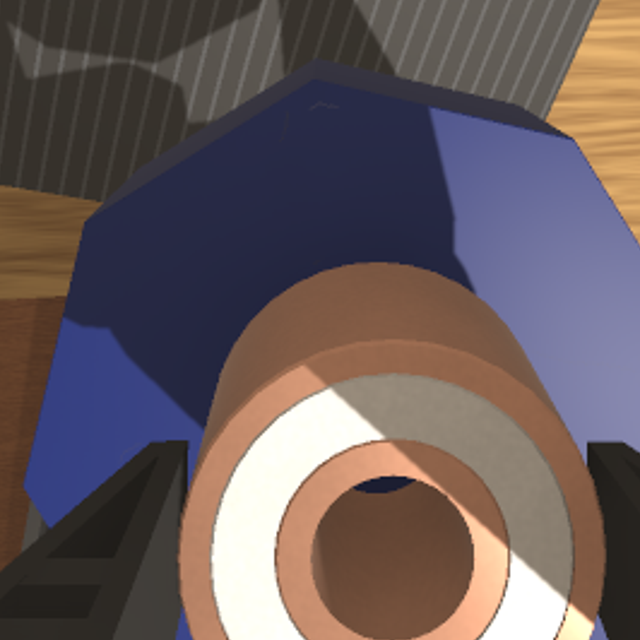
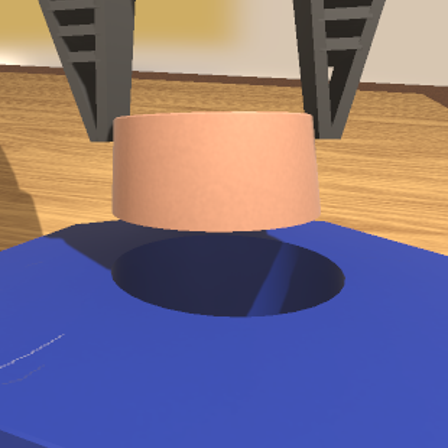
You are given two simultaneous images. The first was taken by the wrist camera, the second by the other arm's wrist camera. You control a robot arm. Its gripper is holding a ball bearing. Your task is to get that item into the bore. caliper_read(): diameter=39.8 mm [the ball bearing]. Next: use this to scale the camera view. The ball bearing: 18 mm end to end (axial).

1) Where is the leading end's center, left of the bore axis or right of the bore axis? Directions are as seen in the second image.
Left

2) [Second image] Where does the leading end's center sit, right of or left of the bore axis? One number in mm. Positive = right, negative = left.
-1.6

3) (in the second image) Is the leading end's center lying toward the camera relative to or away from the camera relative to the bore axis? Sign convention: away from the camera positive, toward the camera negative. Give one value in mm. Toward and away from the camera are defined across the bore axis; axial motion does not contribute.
+4.7

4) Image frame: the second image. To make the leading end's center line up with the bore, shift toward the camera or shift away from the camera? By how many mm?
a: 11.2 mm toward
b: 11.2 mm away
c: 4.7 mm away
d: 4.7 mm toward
d

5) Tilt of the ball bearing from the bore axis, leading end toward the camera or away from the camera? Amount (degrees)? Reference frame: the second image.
0.9 degrees toward
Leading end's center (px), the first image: (377, 429)
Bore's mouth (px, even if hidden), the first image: (385, 418)
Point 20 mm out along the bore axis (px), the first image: (404, 550)
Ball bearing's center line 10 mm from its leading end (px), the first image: (385, 494)
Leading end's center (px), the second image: (213, 207)
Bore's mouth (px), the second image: (223, 264)
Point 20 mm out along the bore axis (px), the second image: (220, 150)
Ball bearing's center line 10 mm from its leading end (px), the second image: (212, 155)
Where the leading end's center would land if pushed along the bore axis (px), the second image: (215, 255)
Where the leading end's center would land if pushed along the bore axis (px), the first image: (371, 383)
